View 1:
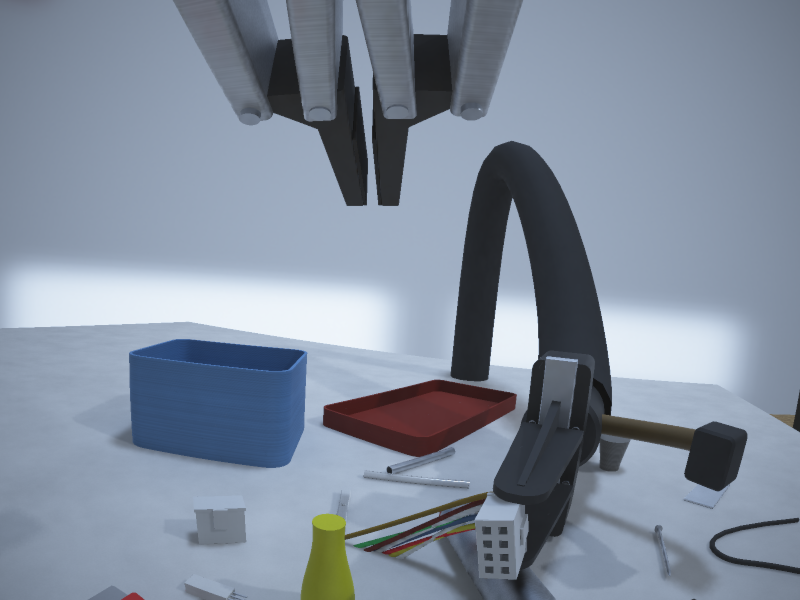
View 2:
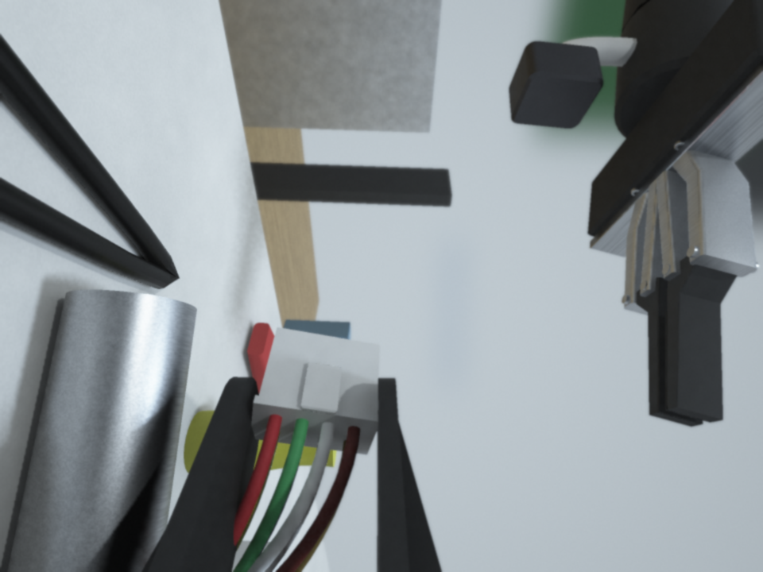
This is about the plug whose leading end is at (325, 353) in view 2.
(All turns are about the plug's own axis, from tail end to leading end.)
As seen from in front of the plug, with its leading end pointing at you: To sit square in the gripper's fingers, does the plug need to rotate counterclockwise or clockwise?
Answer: Clockwise
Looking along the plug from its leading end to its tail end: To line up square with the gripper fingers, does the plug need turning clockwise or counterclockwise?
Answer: Clockwise
